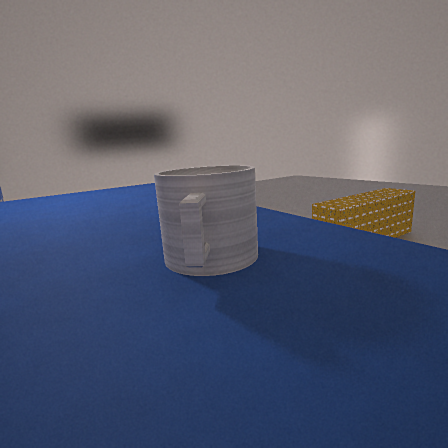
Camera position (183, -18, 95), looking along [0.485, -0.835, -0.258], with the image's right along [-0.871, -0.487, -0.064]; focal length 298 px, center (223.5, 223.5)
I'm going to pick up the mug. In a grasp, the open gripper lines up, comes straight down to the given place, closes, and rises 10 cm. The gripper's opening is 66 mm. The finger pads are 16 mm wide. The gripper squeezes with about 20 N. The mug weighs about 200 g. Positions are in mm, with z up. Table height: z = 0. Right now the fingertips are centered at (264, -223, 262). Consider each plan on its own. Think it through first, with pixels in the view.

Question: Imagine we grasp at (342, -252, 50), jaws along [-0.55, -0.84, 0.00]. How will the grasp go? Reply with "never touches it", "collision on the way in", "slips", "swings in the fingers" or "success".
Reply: Open fingertips: (168, 198) and (231, 189)
Their height above the table: 50 mm
Way in: a finger hits the mug at (164, 171).
Answer: collision on the way in

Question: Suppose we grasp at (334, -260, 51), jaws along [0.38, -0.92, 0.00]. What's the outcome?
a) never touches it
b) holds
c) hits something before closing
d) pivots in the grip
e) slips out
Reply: Open fingertips: (206, 197) and (217, 186)
Their height above the table: 51 mm
Way in: clear.
The fingers overlap it by 24 mm from their tips.
Width at the pads: 4 mm
Once gripped, the pads press on it about 5° from head-on.
Weight: about 200 g
Center of mass: (207, 223), 45 mm horizontally from the middle of where it's gripped
The pads can hold that.
Answer: b

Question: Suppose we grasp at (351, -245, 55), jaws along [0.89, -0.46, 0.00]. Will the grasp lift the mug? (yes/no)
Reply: Open fingertips: (174, 187) and (206, 193)
Their height above the table: 55 mm
Way in: clear.
The fingers overlap it by 21 mm from their tips.
Width at the pads: 4 mm
Once gripped, the pads press on it head-on.
Weight: about 200 g
Center of mass: (207, 223), 44 mm horizontally from the middle of where it's gripped
The pads can hold that.
Answer: yes

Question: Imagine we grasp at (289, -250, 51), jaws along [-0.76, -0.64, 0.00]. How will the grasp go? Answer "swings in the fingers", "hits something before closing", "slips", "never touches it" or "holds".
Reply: Open fingertips: (214, 199) and (287, 191)
Their height above the table: 51 mm
Way in: clear.
The fingers overlap it by 25 mm from their tips.
Width at the pads: 4 mm
Once gripped, the pads press on it head-on.
Weight: about 200 g
Center of mass: (207, 223), 41 mm horizontally from the middle of where it's gripped
The pads can hold that.
Answer: holds

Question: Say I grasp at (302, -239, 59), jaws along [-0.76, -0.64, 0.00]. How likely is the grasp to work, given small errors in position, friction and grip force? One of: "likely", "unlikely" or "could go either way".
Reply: Open fingertips: (193, 191) and (269, 184)
Their height above the table: 59 mm
Way in: clear.
The fingers overlap it by 17 mm from their tips.
Width at the pads: 4 mm
Once gripped, the pads press on it head-on.
Weight: about 200 g
Center of mass: (207, 223), 41 mm horizontally from the middle of where it's gripped
The pads can hold that.
Answer: likely

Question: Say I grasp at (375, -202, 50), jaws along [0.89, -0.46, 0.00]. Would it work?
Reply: Open fingertips: (127, 198) and (151, 208)
Their height above the table: 50 mm
Way in: a finger hits the mug at (155, 175).
Answer: No
